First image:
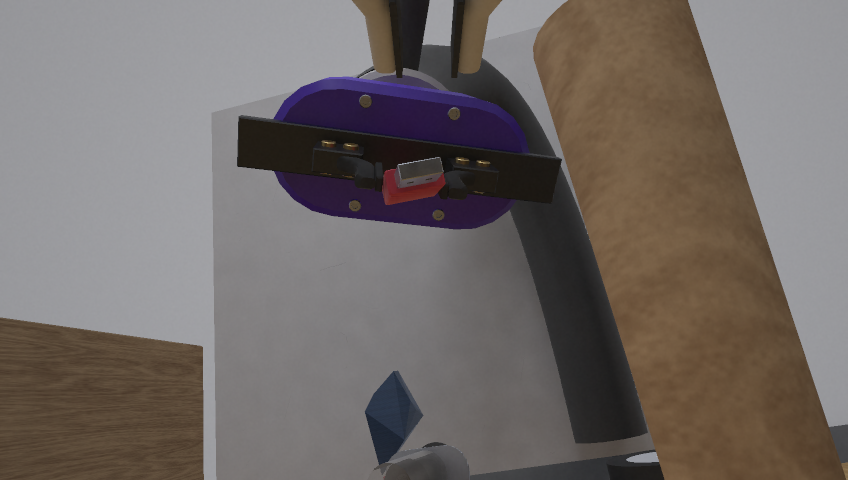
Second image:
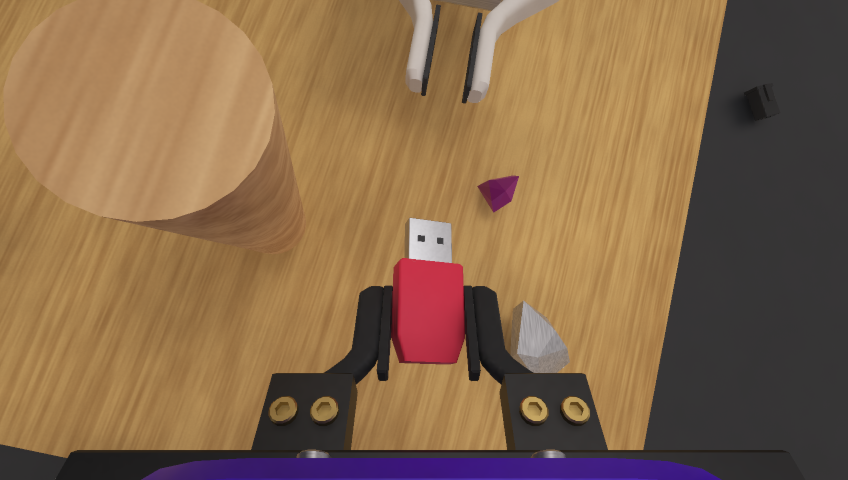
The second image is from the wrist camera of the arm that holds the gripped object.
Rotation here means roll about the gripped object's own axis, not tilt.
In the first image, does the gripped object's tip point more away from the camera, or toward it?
toward
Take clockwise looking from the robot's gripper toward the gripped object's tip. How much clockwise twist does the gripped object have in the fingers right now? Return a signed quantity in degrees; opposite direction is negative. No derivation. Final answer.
18
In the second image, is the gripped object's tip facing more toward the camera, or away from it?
away
